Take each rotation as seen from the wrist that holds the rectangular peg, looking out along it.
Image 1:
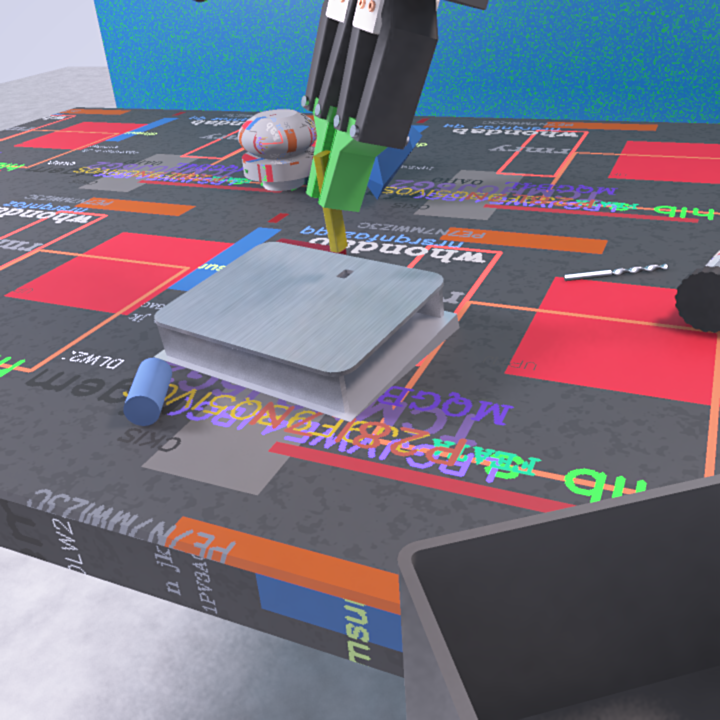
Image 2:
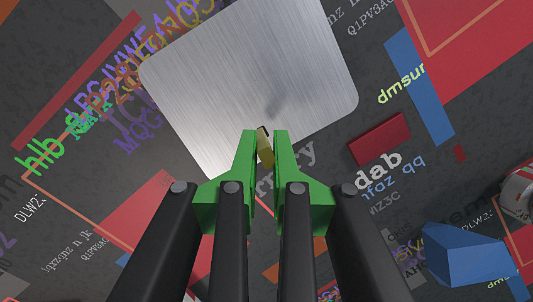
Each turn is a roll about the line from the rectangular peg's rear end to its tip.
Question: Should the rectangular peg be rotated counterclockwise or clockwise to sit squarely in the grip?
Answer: clockwise
